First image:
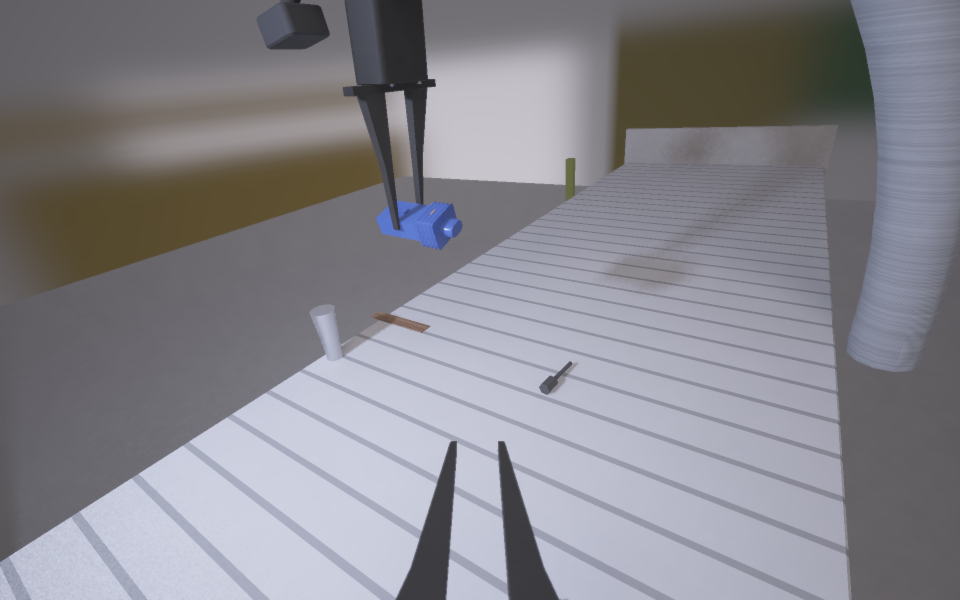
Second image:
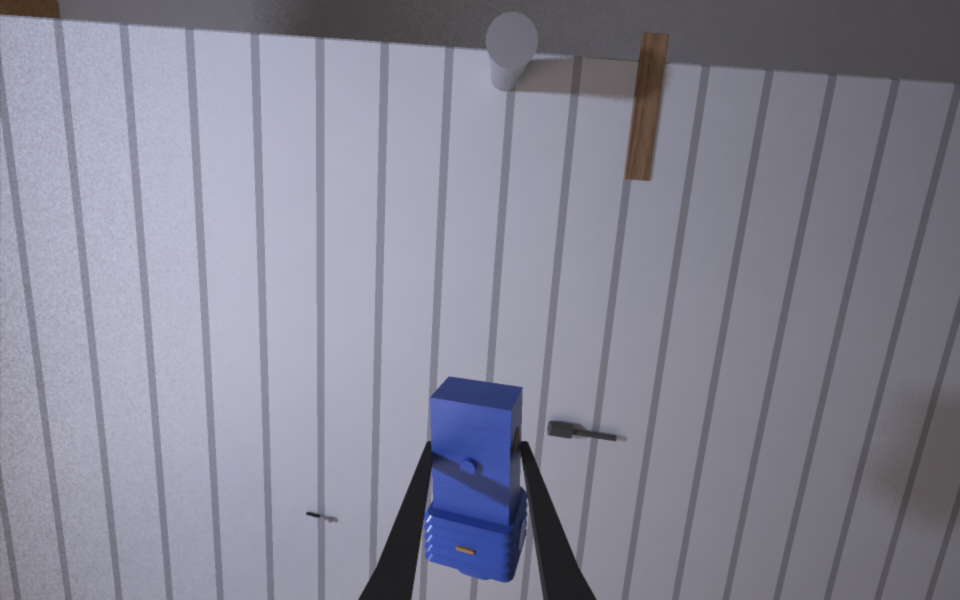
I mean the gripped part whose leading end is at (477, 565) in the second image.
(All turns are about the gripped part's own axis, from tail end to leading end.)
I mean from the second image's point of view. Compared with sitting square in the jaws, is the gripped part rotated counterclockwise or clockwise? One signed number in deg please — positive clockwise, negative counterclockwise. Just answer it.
18.2
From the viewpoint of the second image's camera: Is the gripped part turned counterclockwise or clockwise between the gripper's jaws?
clockwise
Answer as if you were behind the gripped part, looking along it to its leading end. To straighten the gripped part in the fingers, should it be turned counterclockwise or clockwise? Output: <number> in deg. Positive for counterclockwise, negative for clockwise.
18.2
